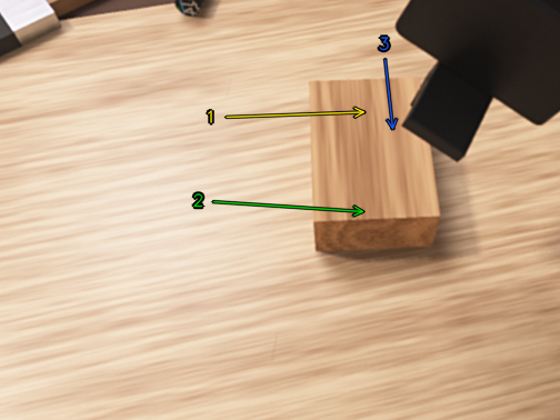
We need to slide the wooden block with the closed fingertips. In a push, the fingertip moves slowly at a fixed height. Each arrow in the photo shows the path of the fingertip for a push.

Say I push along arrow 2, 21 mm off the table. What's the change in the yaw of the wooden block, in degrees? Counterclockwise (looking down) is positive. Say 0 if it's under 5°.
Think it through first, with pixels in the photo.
The push goes from (213, 201) to (362, 211).
In the photo, it goes mostly right.
The center of mass is at (369, 161). Projected to the push's height, it's at (369, 156).
The push's line passes below the center of mass.
Pushing right, below the center of mass, turns it counterclockwise.
Answer: 34
